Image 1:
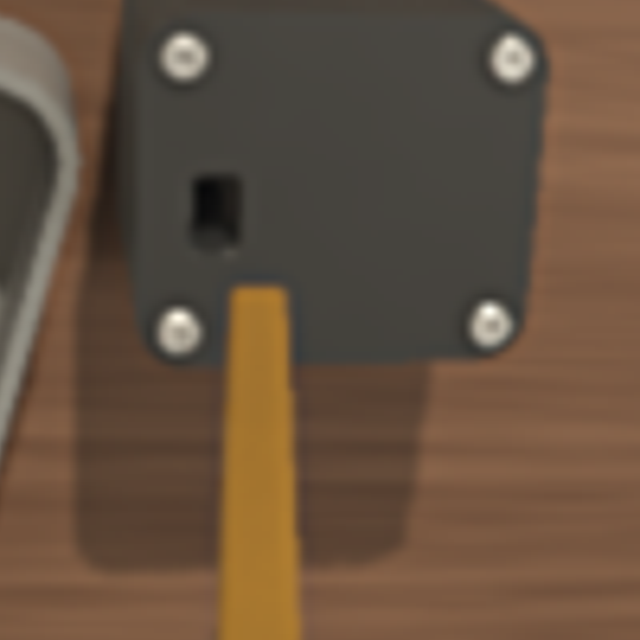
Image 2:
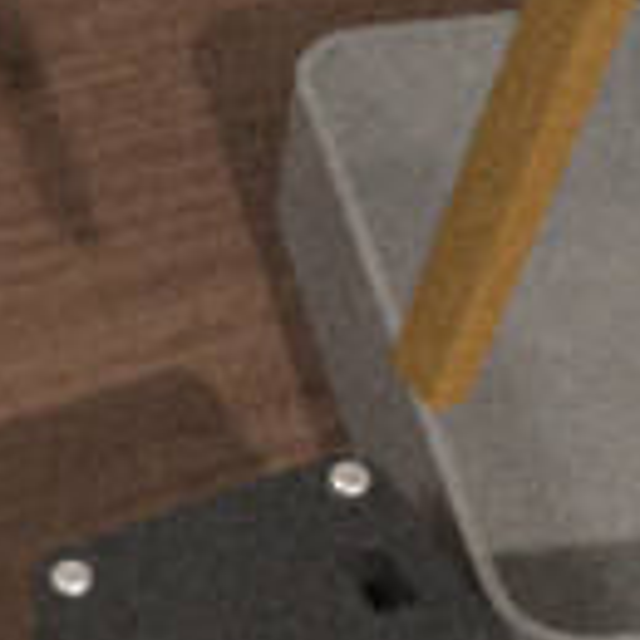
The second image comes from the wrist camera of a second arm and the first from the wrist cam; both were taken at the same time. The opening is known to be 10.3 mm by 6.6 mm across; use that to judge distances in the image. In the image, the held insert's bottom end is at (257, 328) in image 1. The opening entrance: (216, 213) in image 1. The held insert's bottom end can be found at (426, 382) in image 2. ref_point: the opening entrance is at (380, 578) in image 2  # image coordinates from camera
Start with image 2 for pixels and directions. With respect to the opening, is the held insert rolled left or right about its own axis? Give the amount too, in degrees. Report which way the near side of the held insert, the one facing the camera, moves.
1.9 degrees right
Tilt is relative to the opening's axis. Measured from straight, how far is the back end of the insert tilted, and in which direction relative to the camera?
4.9°, away from the camera
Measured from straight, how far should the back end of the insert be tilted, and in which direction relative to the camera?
4.9°, toward the camera
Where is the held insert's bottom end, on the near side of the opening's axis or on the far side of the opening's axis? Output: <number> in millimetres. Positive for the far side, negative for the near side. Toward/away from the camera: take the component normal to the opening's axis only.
-0.2
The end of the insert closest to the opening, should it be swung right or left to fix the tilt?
It should be swung right.
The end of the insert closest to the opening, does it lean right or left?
It leans left.
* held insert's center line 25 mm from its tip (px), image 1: (257, 432)
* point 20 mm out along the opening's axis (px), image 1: (234, 268)
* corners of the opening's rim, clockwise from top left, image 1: (191, 175), (243, 175), (240, 251), (189, 252)
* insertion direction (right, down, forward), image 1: [-0.13, -0.35, 0.93]
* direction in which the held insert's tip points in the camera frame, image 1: [0.00, -0.34, 0.94]
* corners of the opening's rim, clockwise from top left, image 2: (338, 558), (381, 542), (422, 598), (378, 615)
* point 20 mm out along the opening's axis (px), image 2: (403, 481)
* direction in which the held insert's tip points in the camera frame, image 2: [-0.08, 0.68, 0.73]
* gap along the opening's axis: 38.6 mm
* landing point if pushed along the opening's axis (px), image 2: (378, 579)
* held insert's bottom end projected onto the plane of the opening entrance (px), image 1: (217, 213)
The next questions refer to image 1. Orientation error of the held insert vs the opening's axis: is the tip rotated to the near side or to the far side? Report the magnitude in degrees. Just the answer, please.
2.7 degrees to the far side
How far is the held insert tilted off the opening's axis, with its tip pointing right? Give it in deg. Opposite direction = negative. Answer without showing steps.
7.1
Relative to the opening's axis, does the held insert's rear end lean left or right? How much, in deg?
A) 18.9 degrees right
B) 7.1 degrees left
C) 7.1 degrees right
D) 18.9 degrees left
B
